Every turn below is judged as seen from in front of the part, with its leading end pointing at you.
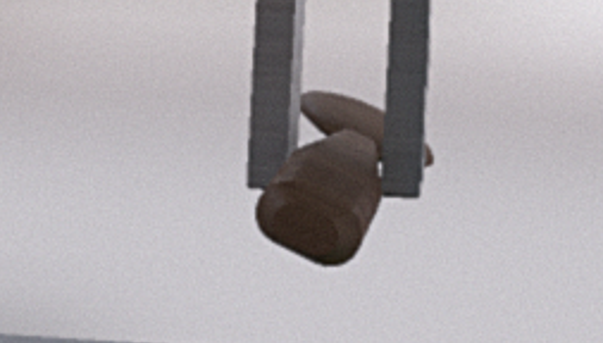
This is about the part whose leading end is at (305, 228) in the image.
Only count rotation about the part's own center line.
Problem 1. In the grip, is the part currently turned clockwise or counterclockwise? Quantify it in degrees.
23° clockwise
